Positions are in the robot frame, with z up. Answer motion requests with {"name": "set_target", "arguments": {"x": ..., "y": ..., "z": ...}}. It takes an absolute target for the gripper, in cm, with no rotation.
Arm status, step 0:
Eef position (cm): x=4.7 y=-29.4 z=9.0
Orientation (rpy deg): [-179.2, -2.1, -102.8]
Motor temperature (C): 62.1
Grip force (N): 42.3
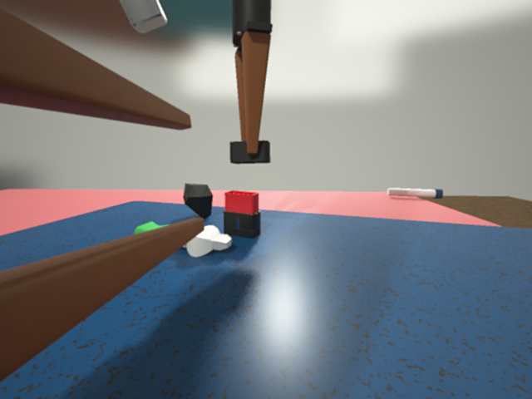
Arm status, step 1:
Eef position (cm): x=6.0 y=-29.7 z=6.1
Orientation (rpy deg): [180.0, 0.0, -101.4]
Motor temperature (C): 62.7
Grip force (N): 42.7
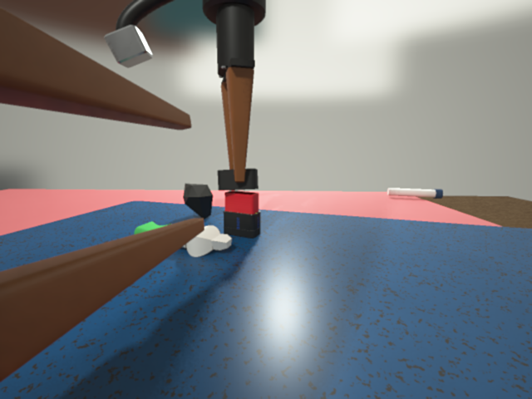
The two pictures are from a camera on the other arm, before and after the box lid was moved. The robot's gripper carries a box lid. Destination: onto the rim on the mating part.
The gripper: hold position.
{"name": "set_target", "arguments": {"x": 6.0, "y": -29.7, "z": 6.1}}
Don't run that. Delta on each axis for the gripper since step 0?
x=1.3 y=-0.3 z=-2.9
